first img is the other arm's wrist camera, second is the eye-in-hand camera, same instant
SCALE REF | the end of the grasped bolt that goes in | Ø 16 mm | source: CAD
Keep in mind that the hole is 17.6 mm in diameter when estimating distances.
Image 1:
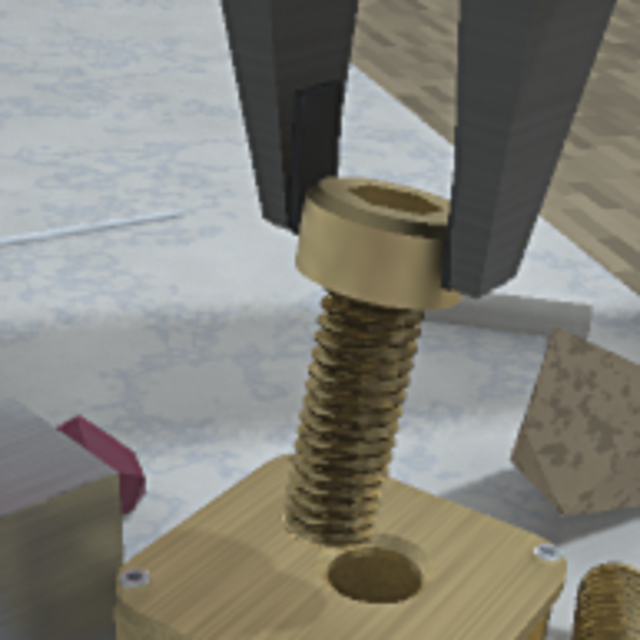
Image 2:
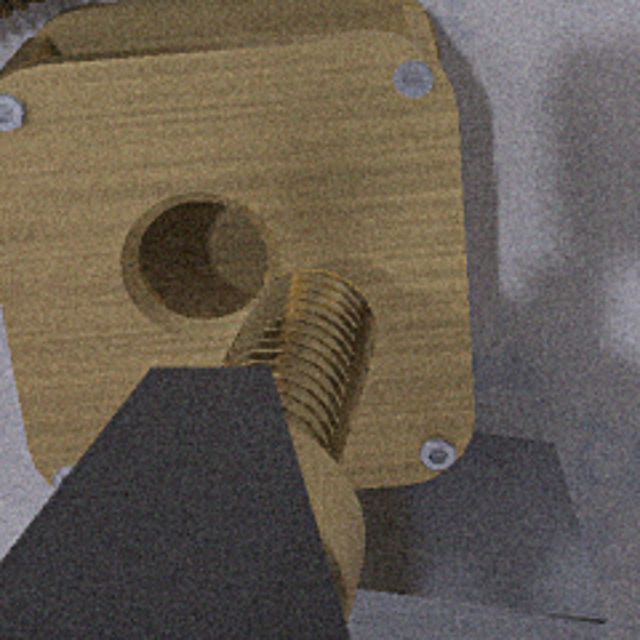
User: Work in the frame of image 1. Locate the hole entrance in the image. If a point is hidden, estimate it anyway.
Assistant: x=375, y=566
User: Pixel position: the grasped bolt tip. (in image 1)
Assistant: x=327, y=528
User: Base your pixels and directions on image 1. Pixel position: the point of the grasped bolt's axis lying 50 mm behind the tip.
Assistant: x=390, y=221
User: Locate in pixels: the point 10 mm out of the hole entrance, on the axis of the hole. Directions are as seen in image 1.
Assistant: x=380, y=521
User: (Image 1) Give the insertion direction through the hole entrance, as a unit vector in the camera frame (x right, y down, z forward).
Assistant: [-0.08, 0.77, 0.63]
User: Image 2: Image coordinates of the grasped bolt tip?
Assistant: x=314, y=325
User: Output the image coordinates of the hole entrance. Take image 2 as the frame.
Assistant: x=201, y=267
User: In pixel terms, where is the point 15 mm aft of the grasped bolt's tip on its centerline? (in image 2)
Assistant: x=290, y=385
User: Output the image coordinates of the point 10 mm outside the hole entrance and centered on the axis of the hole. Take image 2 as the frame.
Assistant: x=194, y=301
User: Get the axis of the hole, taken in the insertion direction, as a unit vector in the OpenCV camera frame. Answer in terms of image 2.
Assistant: [0.00, -0.33, 0.94]
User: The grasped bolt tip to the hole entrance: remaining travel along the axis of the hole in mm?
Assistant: 16.2 mm
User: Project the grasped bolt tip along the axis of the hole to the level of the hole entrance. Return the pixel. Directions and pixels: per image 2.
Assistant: x=316, y=268
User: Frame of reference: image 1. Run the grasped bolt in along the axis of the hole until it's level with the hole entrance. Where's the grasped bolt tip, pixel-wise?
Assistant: x=322, y=605
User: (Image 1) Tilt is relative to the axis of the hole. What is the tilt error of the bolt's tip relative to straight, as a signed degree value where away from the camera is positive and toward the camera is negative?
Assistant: -7.2°
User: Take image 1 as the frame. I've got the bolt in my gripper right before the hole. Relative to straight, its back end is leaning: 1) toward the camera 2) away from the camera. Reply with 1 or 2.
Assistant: 2
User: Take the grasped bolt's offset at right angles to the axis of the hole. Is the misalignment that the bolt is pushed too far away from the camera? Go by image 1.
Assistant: No
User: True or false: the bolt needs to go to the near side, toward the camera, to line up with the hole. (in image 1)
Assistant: False
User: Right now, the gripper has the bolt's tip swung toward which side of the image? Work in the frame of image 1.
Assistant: Left
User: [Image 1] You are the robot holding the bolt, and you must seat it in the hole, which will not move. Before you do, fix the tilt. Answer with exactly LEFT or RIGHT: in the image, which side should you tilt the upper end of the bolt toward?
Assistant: LEFT
